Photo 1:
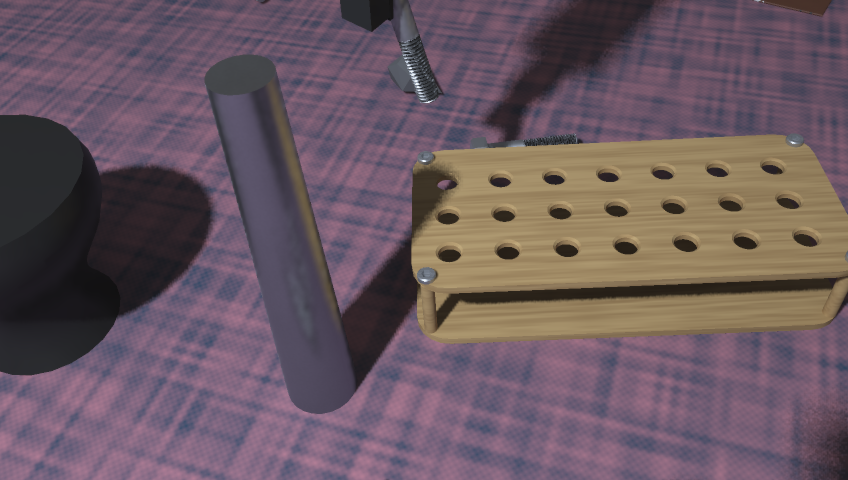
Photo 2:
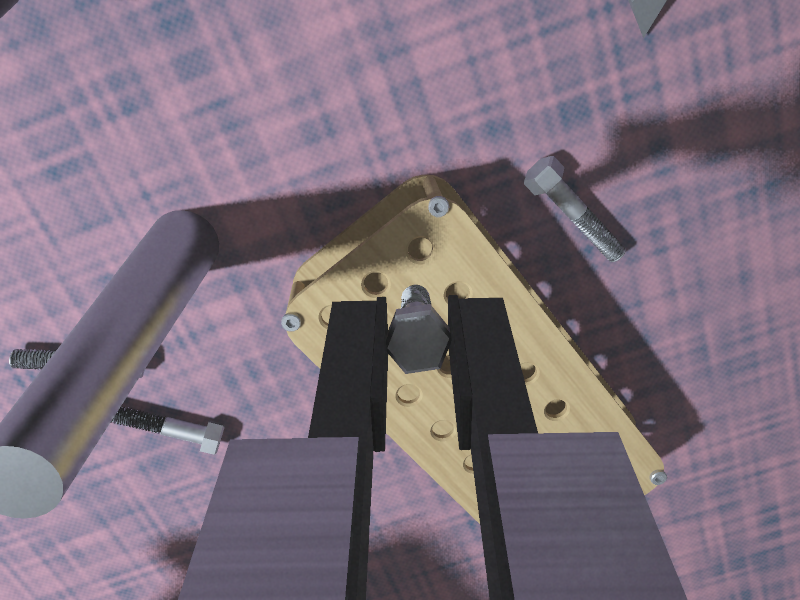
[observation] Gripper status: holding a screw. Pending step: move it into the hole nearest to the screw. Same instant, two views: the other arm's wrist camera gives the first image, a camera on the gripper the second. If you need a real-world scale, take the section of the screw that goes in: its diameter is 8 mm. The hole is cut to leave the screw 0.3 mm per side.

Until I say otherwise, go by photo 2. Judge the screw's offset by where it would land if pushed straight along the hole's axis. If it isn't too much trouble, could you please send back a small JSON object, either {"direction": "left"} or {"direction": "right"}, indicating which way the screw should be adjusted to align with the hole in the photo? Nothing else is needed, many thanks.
{"direction": "right"}
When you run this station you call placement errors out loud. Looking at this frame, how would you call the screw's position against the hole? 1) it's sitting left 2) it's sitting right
1
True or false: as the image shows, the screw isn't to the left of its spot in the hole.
False
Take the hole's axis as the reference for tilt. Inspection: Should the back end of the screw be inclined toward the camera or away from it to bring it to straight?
The back end should be inclined 15° away from the camera.
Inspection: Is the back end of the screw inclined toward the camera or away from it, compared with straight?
The back end is inclined 15° toward the camera.
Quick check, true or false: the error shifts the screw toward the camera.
True
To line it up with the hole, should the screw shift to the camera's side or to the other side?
the other side
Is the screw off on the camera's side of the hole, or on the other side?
the camera's side
